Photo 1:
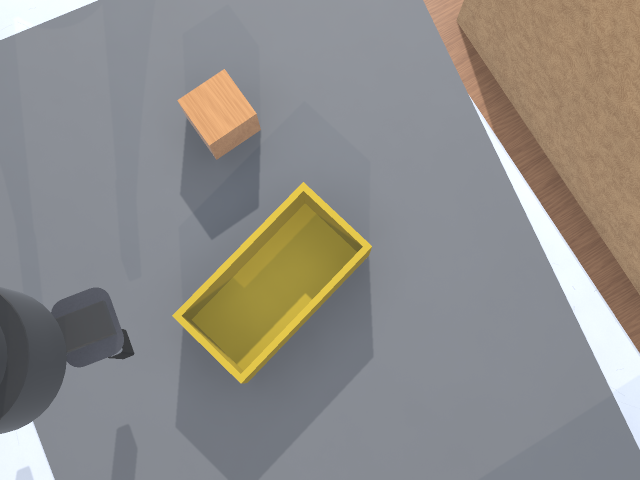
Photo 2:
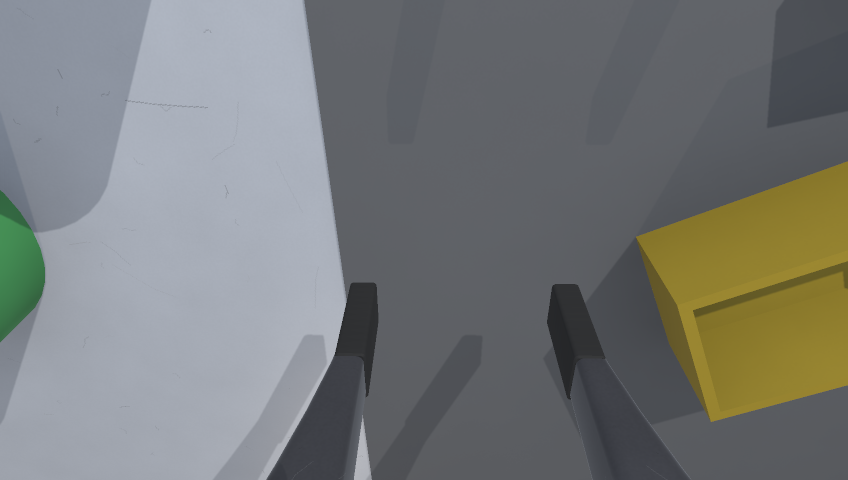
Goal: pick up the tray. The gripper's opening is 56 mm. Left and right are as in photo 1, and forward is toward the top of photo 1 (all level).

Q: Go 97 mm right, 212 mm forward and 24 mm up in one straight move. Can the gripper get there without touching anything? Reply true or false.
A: true
